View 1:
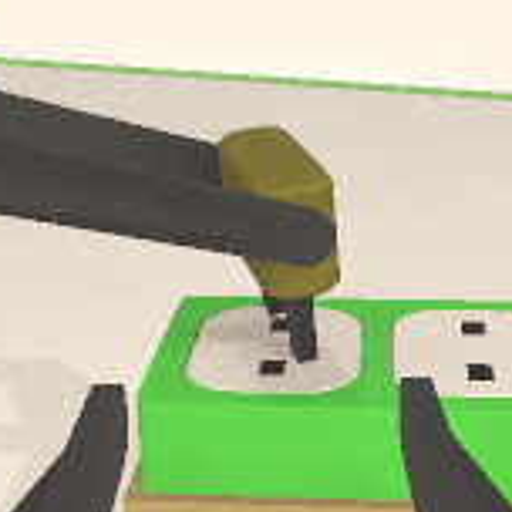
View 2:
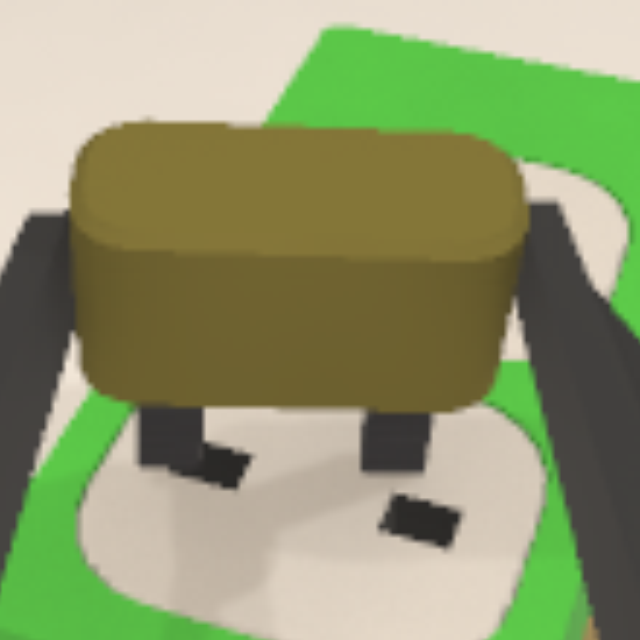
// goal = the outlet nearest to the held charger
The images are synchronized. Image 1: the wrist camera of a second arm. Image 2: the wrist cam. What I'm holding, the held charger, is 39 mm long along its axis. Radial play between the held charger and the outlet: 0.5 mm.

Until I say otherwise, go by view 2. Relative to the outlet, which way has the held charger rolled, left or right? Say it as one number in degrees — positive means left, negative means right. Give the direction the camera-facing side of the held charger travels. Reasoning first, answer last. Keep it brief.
Across its bottom, its midline runs from (138, 453) to (422, 460)
Matched to the outlet, that would run from (151, 413) to (416, 502)
So it's rolled about 21° right
So: -21

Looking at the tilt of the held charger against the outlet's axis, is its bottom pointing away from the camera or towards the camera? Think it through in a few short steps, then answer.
Bottom at (281, 456)
30 mm back along its center line: (296, 251)
If it were straight, that would be at (271, 228)
The difference has a component of 21.9 px towards the camera
At about 7.46 px/mm, that's 21.9 / 7.46 = 2.9 mm
Its back end leans asin(2.9 / 30) = 6° that way, so its bottom points away from the camera
So: away

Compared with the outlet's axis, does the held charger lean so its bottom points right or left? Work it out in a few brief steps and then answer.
Bottom at (281, 456)
30 mm back along its center line: (296, 251)
If it were straight, that would be at (271, 228)
The difference has a component of 23.9 px right
At about 11.34 px/mm, that's 23.9 / 11.34 = 2.1 mm
Its back end leans asin(2.1 / 30) = 4° that way, so its bottom points left
So: left

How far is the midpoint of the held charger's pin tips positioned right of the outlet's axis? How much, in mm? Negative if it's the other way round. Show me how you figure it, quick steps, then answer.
Bottom at (281, 456), outlet at (314, 491)
Gap along the axis ≈ 1.3 mm
Pushed straight in, it lands at (281, 465)
Its miss has a component of 31.6 px left
Scale that way ≈ 10.07 px/mm
Offset = 31.6 / 10.07 = 3.1 mm
So: -3.1

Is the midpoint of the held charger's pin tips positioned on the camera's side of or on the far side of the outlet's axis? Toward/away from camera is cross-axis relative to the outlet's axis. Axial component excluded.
far side

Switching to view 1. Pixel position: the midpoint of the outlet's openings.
(277, 345)

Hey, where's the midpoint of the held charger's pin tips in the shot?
(289, 331)

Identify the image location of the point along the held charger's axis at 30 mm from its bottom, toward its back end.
(275, 198)

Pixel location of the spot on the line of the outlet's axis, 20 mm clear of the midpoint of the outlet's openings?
(275, 253)

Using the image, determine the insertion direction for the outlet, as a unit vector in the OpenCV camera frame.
[0.01, 0.92, 0.38]

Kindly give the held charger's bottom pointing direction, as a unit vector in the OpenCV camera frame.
[0.08, 0.88, 0.47]

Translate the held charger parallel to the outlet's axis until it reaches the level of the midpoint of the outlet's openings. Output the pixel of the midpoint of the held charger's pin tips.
(289, 337)
